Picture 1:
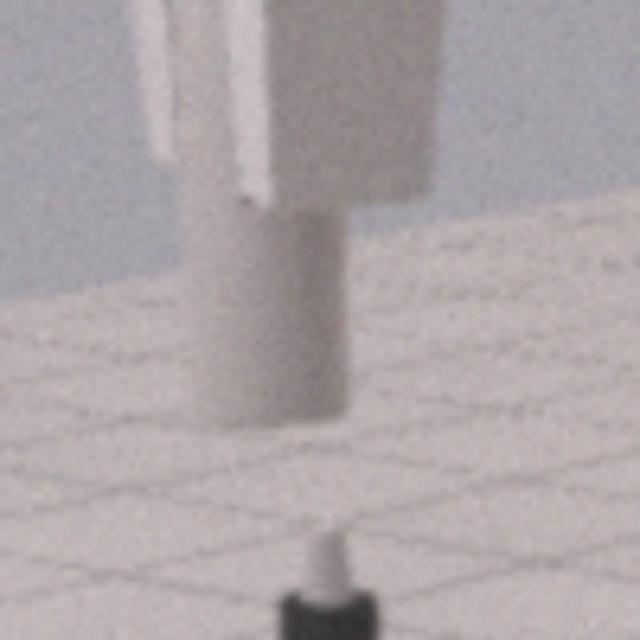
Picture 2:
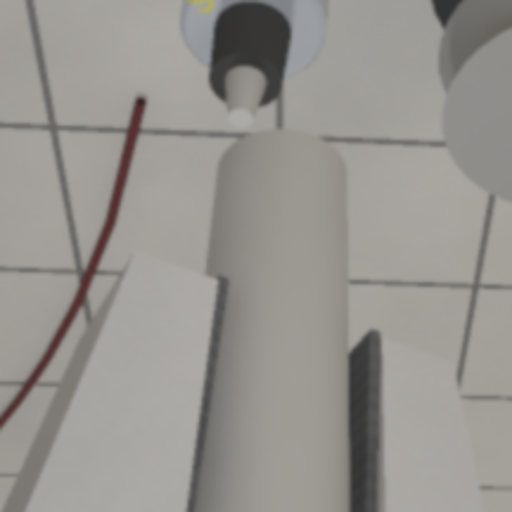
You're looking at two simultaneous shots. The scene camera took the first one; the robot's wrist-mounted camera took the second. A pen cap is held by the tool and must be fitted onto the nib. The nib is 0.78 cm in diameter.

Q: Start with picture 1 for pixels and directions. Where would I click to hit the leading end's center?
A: (272, 416)
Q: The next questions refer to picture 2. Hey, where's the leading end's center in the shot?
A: (282, 173)
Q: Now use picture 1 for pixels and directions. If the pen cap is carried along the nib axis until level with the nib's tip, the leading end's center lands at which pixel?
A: (274, 520)
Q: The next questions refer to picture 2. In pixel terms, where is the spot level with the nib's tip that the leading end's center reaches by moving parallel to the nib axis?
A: (288, 114)
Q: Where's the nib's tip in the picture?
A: (240, 118)
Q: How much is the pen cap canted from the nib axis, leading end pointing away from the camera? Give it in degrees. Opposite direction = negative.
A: -1
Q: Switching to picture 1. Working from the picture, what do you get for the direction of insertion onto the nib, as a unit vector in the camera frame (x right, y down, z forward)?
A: [0.03, 0.96, 0.28]
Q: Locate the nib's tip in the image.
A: (326, 526)
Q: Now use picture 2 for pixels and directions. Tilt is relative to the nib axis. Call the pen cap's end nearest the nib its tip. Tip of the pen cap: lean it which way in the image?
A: Right
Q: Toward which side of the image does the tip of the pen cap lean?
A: Left
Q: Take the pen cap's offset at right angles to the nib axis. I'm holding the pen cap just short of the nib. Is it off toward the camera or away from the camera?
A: It's off toward the camera.
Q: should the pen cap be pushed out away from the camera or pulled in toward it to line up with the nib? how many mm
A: pushed out away from the camera, 1.1 mm
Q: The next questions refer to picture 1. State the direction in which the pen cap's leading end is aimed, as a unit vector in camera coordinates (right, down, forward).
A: [0.04, 0.97, 0.25]
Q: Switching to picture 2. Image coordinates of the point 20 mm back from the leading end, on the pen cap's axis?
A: (271, 373)
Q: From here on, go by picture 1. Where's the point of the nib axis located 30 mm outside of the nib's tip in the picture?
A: (316, 95)
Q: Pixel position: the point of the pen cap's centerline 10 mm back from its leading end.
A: (266, 273)
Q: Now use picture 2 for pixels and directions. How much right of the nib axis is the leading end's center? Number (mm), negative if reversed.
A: +4.3
